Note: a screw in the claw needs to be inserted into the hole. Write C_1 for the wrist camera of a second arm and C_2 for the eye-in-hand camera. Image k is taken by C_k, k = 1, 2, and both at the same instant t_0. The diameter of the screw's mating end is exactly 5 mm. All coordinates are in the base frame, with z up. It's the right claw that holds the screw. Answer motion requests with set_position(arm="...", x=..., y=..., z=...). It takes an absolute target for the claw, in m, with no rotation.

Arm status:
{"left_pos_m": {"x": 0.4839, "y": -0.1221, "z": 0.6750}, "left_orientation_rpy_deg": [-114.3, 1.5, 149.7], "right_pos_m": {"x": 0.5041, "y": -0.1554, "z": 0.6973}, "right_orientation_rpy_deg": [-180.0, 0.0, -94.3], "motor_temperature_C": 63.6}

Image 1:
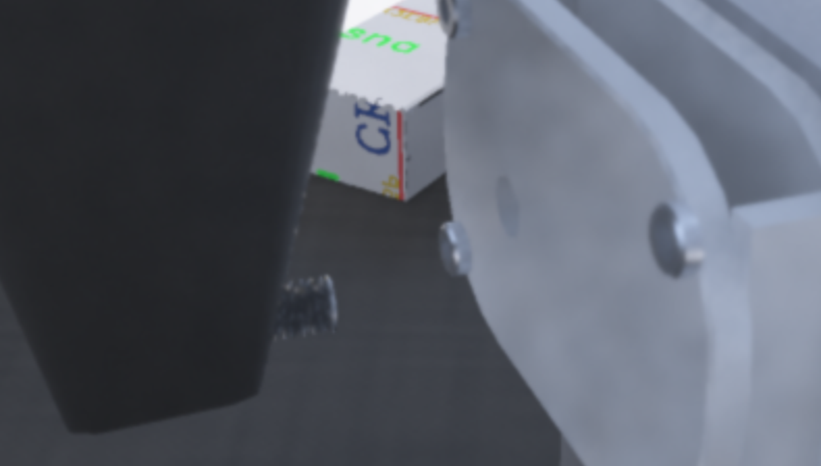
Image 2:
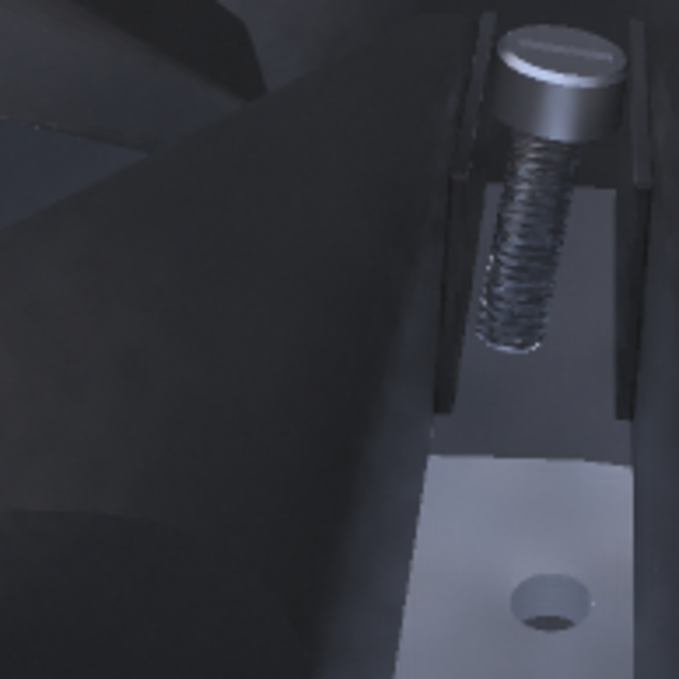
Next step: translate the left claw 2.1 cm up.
set_position(arm="left", x=0.4839, y=-0.1221, z=0.6960)
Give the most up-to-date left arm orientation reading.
[-114.3, 1.5, 149.7]
